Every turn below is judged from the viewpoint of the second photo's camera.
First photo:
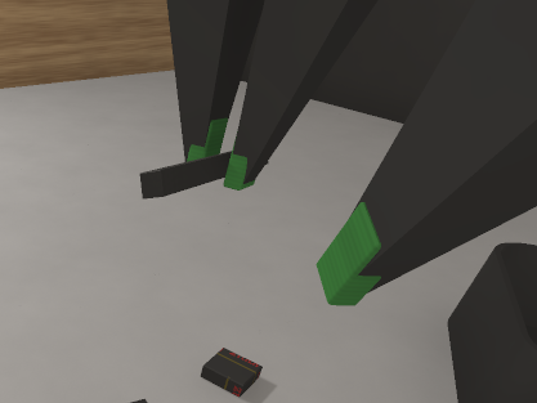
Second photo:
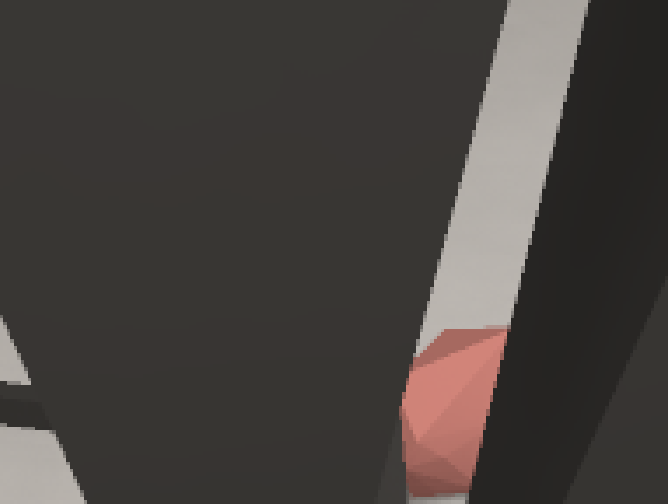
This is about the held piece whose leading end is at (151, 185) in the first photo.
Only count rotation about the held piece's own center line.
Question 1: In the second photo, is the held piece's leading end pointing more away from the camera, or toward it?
Away
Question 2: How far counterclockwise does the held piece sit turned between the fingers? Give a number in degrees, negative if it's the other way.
-20
